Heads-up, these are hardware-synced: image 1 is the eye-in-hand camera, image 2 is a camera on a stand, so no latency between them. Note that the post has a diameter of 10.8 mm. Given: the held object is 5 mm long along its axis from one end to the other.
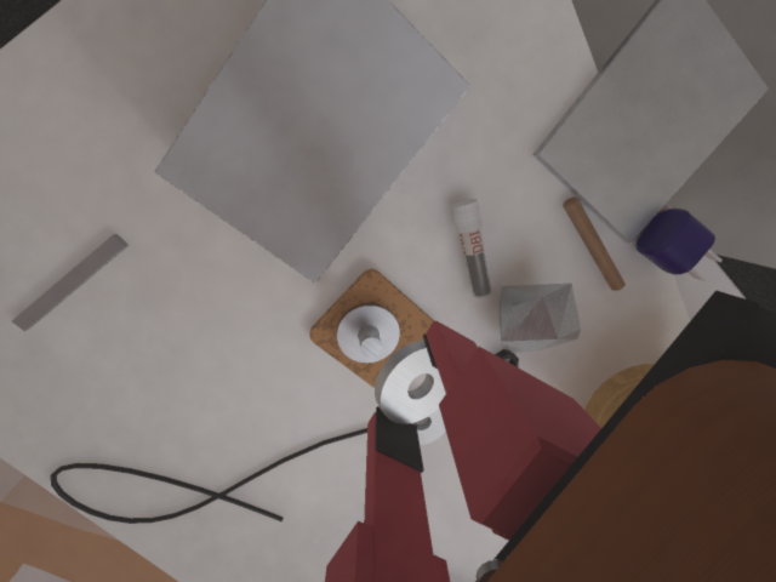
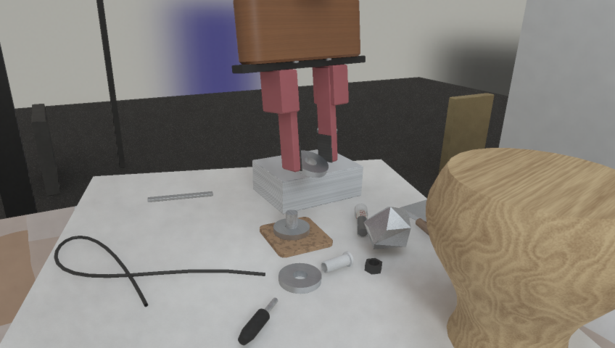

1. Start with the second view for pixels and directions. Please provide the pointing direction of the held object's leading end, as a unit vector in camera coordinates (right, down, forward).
[-0.30, 0.79, 0.53]

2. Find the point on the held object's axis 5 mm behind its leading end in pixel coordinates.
(310, 161)

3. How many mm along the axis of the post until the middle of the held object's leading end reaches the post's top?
42.6 mm

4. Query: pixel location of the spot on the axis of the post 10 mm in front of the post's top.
(291, 202)

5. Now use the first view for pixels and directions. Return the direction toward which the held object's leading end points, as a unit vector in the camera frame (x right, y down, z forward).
[-0.45, -0.37, 0.81]

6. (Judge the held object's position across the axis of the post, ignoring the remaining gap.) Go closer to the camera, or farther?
Farther.

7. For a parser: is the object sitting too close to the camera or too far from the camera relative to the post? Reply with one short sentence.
It is too close to the camera.

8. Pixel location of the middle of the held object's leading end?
(413, 378)

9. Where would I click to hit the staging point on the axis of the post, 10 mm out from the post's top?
(373, 357)

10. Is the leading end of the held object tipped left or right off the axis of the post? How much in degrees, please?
Left, 17°

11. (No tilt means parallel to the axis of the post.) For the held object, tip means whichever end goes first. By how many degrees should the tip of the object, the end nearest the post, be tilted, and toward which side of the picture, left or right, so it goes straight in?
17° to the right

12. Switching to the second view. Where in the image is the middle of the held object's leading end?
(308, 166)

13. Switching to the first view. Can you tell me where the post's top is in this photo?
(371, 347)

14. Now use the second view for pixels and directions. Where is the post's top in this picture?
(291, 212)

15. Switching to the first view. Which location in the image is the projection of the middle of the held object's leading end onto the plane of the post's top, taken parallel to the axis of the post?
(395, 330)

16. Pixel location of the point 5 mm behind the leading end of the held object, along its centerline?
(420, 385)

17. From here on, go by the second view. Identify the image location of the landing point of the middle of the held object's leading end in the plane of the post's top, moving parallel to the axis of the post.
(307, 210)

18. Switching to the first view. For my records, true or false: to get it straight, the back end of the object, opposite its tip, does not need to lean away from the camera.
True

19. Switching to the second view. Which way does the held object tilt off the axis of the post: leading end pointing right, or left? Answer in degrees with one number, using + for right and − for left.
-16

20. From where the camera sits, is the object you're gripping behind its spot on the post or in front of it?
Behind

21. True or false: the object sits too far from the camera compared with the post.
True
